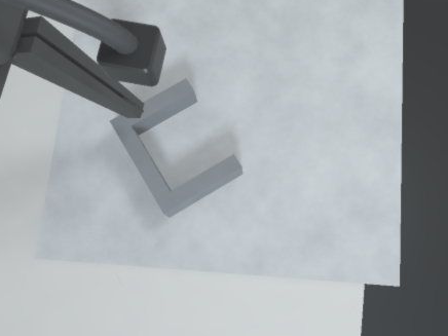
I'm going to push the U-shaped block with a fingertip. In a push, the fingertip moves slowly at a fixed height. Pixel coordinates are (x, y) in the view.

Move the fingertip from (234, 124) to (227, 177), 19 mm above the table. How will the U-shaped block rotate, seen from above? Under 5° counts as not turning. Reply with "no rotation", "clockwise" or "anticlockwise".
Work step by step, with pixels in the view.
In the view, it goes mostly down.
The center of mass is at (168, 153).
The push's line passes right of the center of mass.
Pushing down, right of the center of mass, turns it clockwise.
Answer: clockwise
